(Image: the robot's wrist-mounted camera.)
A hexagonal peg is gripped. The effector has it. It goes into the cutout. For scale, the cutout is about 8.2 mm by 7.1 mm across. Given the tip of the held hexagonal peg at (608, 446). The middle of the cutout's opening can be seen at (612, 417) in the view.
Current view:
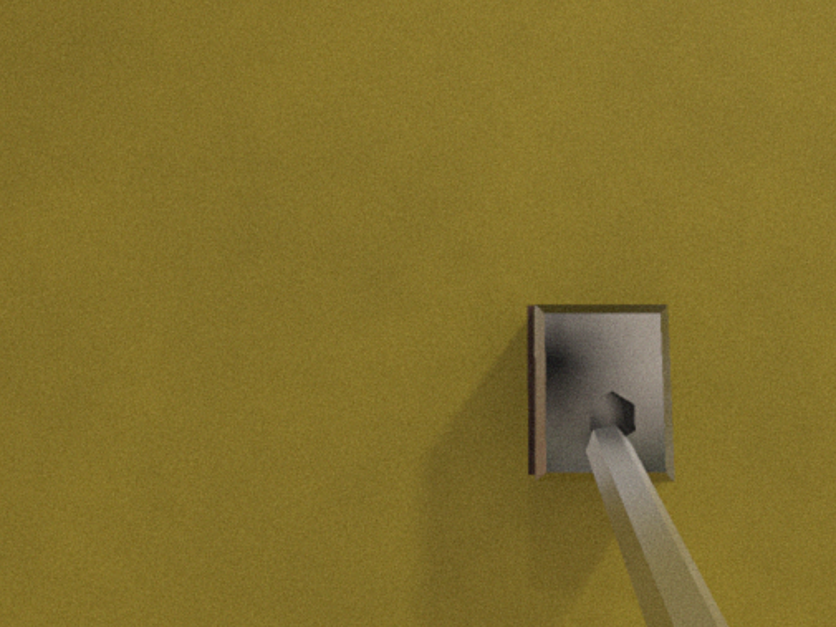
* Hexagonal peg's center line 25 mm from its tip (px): (634, 507)
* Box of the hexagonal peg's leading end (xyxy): [586, 426, 629, 467]
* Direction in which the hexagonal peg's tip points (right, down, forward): [0.00, 0.00, 1.00]
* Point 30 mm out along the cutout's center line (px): (638, 431)
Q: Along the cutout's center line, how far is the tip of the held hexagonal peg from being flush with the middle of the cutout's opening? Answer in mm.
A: Can't tell exactly from nearly end-on: roughly 0 to 5 mm. A look from the side would help.
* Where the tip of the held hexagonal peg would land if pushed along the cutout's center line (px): (607, 446)
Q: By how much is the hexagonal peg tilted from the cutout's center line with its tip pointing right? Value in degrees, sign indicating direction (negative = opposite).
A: -2
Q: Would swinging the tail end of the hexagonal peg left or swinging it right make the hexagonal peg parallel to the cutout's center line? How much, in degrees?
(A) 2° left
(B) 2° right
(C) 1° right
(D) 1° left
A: A
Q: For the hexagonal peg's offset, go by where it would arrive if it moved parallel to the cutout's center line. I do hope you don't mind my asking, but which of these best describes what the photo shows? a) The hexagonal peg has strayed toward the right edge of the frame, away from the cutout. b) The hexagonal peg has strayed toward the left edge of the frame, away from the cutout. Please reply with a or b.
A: b
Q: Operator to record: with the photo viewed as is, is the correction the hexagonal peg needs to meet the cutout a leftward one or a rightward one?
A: Rightward
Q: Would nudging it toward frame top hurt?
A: No
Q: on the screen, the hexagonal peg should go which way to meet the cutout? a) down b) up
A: b
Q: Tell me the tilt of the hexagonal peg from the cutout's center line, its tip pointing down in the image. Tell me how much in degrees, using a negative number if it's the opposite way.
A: -12
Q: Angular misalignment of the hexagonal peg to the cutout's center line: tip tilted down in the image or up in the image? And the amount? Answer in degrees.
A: 12° up
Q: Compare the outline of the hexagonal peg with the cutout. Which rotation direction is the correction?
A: Counterclockwise
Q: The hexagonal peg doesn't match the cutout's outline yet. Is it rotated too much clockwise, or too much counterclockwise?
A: It's rotated too much clockwise.
